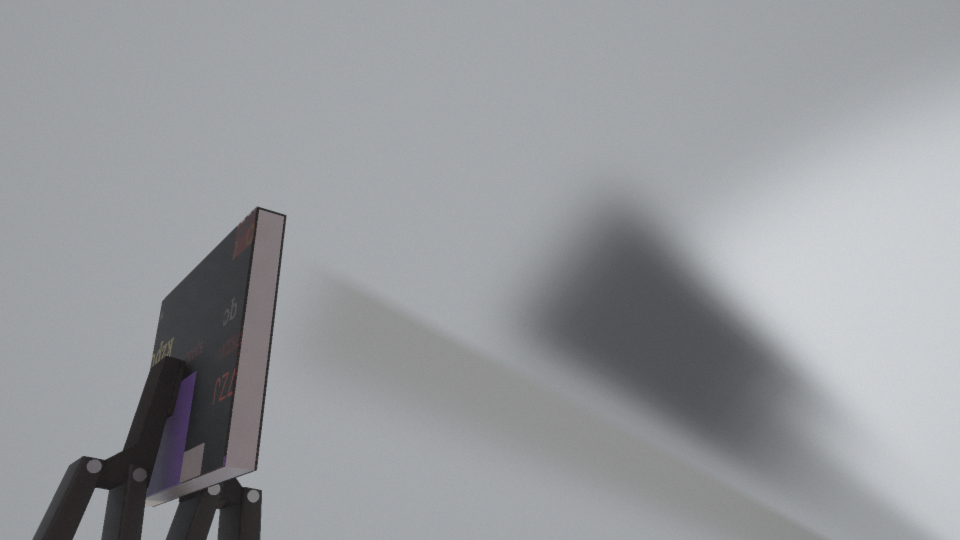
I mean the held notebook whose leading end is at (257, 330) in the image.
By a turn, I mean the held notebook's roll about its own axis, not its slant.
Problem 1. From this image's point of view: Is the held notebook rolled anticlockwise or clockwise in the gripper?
anticlockwise

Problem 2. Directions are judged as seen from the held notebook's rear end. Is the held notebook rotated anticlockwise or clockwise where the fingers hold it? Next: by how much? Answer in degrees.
clockwise, 5 degrees

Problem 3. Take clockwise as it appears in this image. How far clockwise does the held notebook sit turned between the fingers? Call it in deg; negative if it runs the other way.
-5

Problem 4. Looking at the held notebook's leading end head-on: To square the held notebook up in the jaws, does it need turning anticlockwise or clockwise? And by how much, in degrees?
clockwise, 5 degrees
